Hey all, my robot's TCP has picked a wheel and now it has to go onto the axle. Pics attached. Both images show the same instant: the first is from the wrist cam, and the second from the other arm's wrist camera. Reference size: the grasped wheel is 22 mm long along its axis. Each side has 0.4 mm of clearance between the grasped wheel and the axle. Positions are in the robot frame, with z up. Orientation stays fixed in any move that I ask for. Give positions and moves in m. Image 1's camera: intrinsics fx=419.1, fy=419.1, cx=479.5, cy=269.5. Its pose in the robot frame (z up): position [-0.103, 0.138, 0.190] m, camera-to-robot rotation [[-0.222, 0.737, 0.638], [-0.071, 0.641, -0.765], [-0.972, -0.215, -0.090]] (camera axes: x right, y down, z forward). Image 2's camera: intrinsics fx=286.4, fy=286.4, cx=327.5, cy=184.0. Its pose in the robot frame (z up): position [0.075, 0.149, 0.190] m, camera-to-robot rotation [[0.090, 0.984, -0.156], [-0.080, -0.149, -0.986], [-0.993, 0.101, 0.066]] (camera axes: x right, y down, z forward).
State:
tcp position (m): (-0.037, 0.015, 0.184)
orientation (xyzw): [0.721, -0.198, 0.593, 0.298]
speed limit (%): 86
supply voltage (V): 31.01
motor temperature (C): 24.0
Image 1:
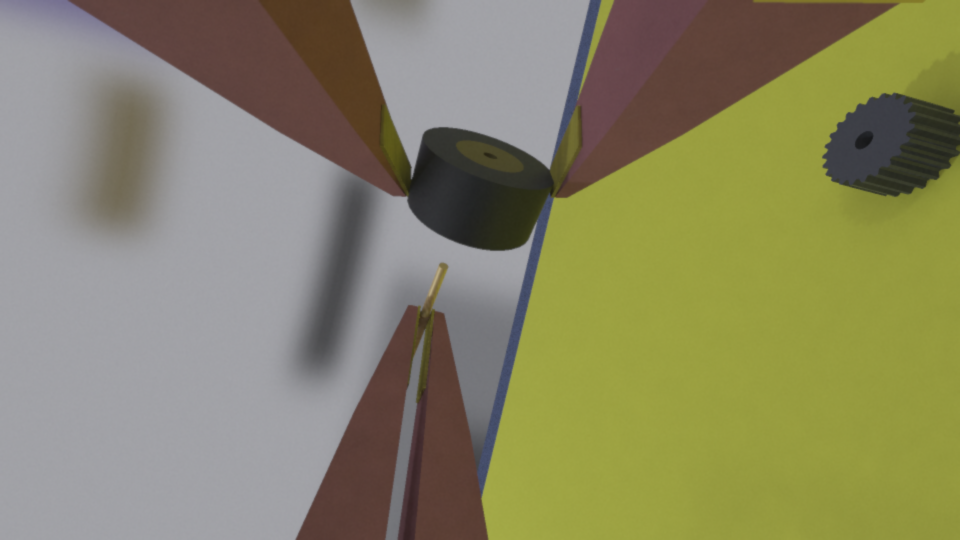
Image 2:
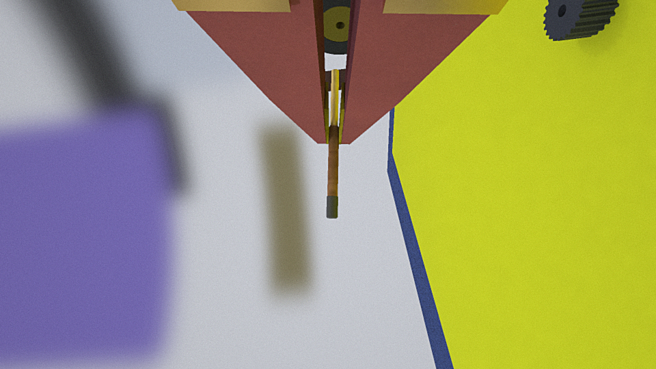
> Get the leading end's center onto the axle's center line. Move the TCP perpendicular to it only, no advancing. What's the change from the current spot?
(0.000, 0.000, 0.002)
